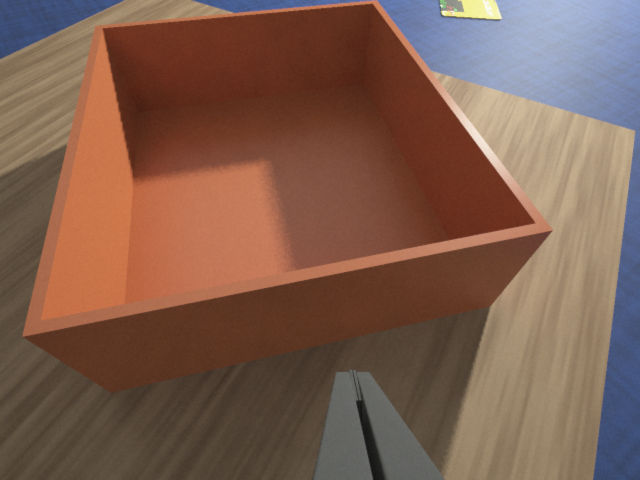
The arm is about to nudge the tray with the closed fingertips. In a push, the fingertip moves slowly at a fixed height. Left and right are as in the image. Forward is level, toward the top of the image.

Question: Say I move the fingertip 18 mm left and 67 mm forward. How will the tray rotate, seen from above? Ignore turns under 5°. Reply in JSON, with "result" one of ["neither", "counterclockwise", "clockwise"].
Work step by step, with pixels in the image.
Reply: The push goes from (351, 384) to (296, 201).
In the image, it goes mostly up.
The center of mass is at (275, 166). Projected to the push's height, it's at (269, 116).
The push's line passes through the center of mass.
Pushing up, through the center of mass, slides it with almost no turn.
Answer: {"result": "neither"}

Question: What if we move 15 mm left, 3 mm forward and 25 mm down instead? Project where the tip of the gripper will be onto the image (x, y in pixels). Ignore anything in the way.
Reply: (299, 395)

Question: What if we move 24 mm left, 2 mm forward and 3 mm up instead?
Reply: (262, 373)
